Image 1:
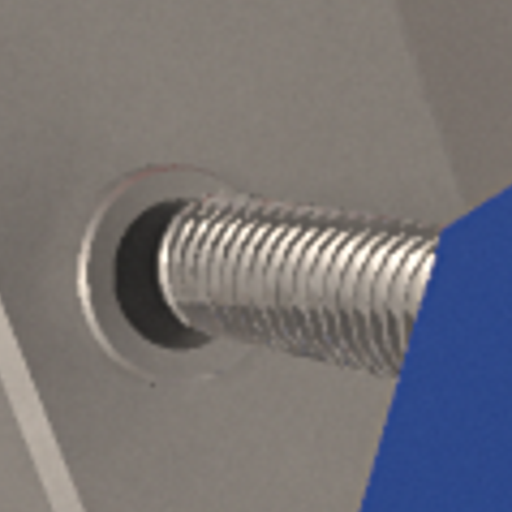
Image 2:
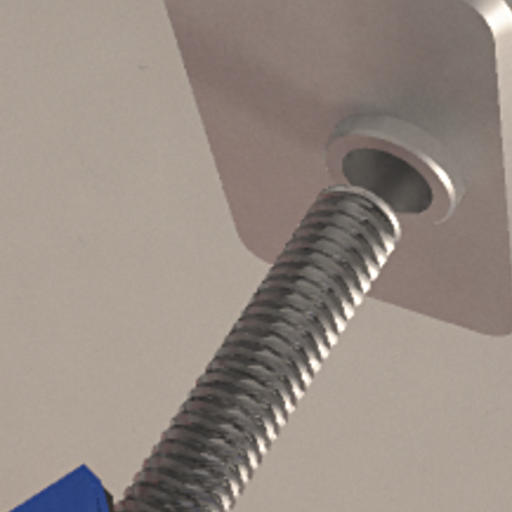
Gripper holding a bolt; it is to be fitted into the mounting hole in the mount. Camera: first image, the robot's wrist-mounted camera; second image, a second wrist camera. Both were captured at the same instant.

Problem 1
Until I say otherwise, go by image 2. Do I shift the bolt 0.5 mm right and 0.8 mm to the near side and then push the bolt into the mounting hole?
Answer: No. Tilt the bolt's tail end 6° to the far side, pivoting on its tip. Then make that move, and slide it straight in.
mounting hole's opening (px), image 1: (181, 274)
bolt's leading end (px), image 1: (219, 263)
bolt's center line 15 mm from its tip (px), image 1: (334, 285)
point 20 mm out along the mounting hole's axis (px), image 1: (328, 272)
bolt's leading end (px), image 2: (359, 215)
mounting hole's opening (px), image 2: (386, 181)
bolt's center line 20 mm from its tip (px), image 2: (269, 356)
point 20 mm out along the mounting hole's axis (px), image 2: (294, 331)
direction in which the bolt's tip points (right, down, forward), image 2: [0.54, -0.78, 0.32]
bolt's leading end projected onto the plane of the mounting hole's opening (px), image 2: (380, 182)
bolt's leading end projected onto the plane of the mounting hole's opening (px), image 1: (188, 263)
